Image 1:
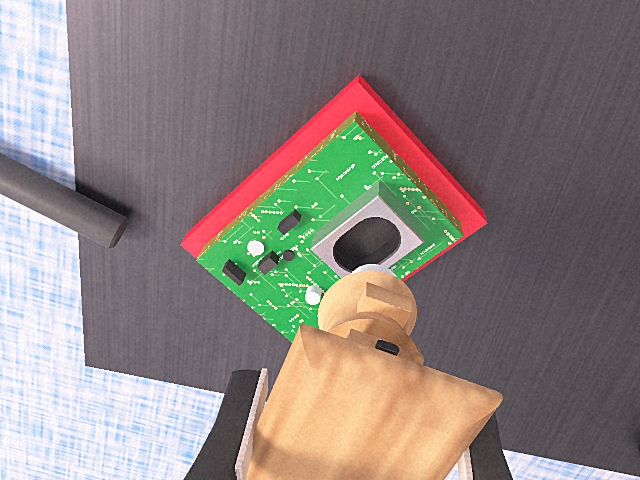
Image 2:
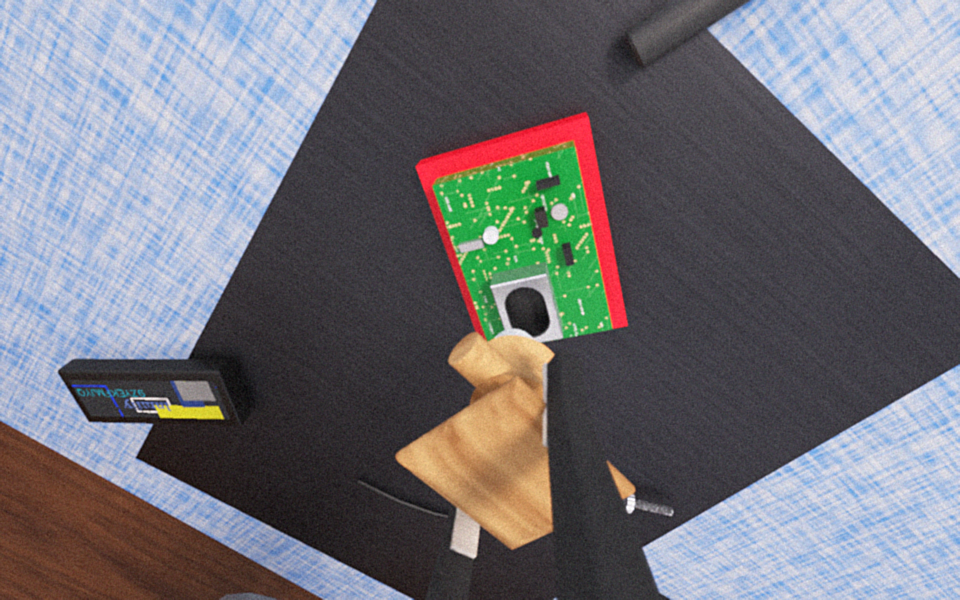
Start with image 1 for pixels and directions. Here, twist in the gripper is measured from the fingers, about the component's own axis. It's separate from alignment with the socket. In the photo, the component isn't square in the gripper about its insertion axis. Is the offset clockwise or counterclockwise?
Clockwise
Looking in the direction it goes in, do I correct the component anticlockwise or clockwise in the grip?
anticlockwise
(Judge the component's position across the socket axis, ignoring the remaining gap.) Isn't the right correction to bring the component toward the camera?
Yes
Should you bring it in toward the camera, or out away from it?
In toward the camera
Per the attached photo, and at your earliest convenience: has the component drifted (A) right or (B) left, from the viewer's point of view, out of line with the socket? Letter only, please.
A
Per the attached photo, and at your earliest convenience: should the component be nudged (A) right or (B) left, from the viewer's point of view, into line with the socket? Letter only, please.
B
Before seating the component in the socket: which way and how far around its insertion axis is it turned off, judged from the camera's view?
counterclockwise 26°
